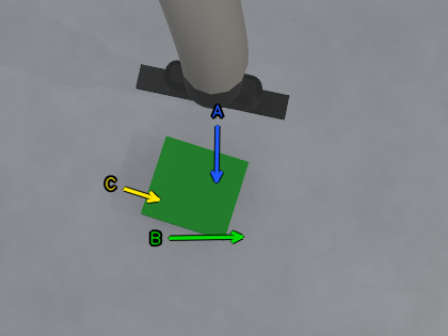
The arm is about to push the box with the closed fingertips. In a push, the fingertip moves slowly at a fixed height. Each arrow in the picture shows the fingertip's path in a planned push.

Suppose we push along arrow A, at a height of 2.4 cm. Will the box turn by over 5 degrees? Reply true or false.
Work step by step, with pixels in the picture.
The push goes from (217, 126) to (216, 180).
In the picture, it goes mostly down.
The center of mass is at (195, 189).
The push's line passes right of the center of mass.
Pushing down, right of the center of mass, turns it clockwise.
Answer: true
